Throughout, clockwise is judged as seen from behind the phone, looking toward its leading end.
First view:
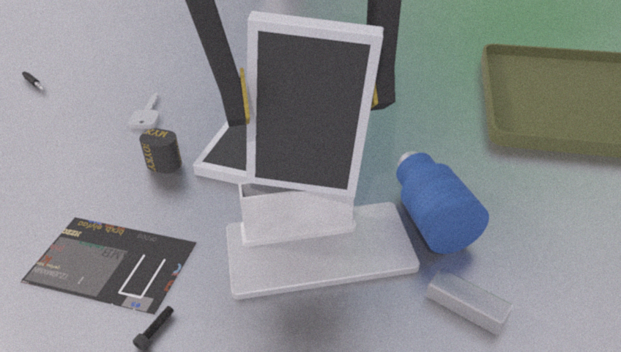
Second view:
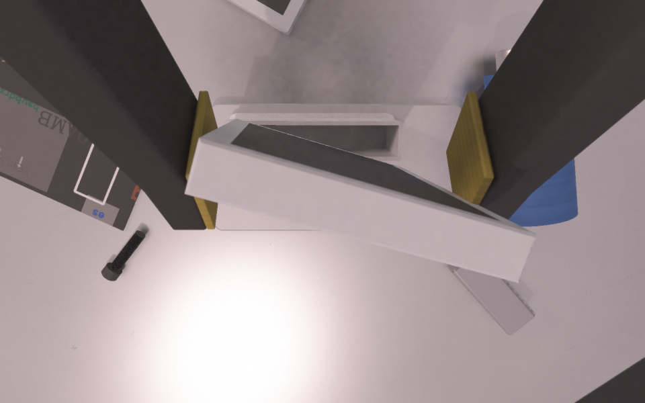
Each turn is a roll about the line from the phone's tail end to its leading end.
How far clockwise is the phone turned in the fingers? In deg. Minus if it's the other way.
17
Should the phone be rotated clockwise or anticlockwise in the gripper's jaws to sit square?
anticlockwise
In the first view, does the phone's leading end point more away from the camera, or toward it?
away
